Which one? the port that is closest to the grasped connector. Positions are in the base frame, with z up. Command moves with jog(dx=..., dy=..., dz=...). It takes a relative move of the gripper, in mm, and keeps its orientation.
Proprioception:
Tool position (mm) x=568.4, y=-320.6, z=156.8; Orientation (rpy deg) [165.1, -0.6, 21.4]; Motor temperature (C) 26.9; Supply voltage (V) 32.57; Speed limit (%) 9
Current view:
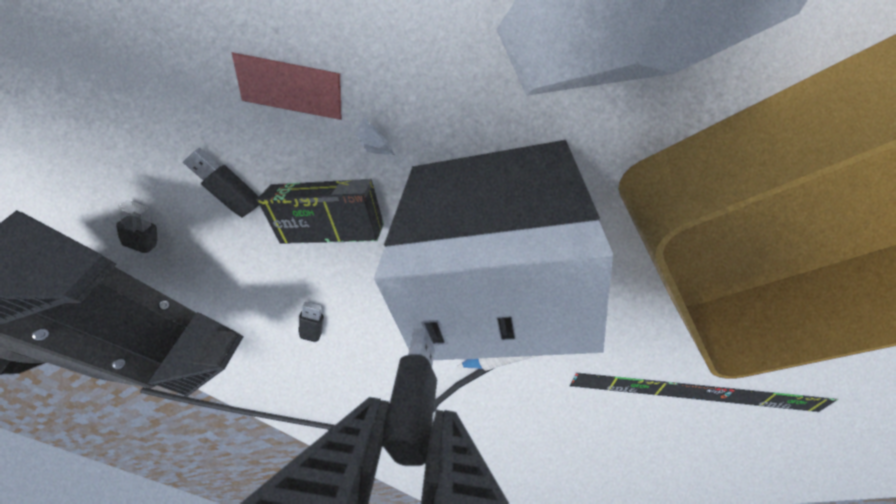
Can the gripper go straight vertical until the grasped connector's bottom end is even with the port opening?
jog(dx=0.0, dy=0.0, dz=-4.0)

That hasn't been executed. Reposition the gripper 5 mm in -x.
jog(dx=-5.0, dy=0.0, dz=0.0)

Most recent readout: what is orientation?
[165.1, -0.6, 21.4]
